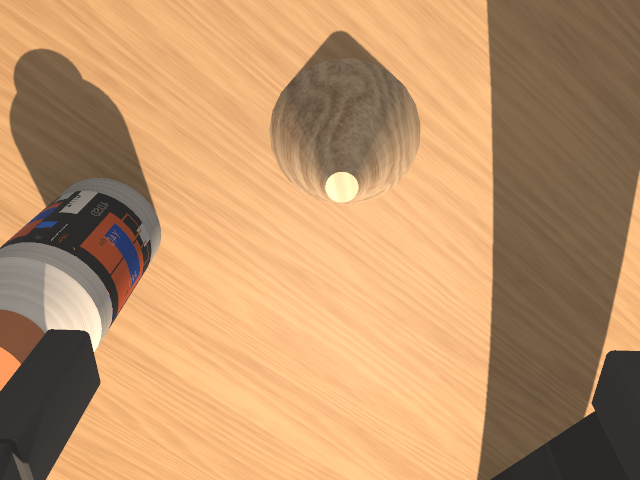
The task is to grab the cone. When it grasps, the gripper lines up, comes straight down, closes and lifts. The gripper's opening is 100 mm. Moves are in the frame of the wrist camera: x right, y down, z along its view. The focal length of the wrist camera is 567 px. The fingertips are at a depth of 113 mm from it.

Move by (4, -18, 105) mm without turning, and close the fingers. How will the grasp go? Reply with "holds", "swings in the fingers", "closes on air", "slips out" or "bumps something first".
closes on air

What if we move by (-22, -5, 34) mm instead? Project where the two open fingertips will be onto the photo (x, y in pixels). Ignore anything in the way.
(64, 311) and (445, 324)

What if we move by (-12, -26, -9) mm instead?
(13, 229) and (554, 245)

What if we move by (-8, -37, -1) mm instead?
(54, 177) and (556, 189)

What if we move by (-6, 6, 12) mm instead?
(91, 372) and (543, 391)
